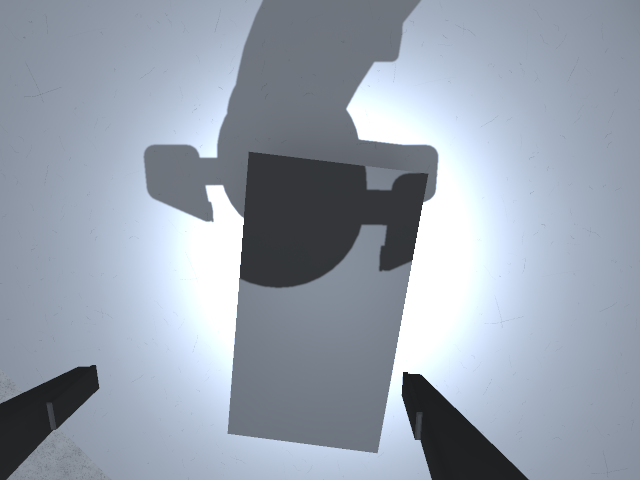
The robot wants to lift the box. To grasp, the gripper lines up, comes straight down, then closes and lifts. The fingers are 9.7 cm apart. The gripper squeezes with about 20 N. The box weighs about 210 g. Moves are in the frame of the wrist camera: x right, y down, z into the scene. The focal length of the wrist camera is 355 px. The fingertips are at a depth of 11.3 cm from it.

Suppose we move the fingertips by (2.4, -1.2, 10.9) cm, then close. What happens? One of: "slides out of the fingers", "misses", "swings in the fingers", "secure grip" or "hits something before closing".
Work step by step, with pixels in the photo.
Open fingertips: (244, 290) and (399, 293)
Their height above the table: 2.6 cm
Way in: clear.
The fingers overlap it by 3.5 cm from their tips.
Width at the pads: 8.7 cm
Once gripped, the pads press on it about 5° from head-on.
Weight: about 210 g
Center of mass: (320, 294), 0.4 cm horizontally from the middle of where it's gripped
The pads can hold that.
Answer: secure grip

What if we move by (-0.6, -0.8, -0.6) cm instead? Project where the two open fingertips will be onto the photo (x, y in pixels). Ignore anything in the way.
(67, 355) and (386, 362)

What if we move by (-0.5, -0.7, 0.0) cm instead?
(83, 353) and (386, 359)

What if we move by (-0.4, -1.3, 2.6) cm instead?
(128, 317) and (374, 321)

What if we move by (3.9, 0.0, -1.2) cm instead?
(209, 391) and (552, 400)

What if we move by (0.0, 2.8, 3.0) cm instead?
(144, 418) and (384, 424)

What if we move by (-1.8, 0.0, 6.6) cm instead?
(143, 326) and (334, 329)
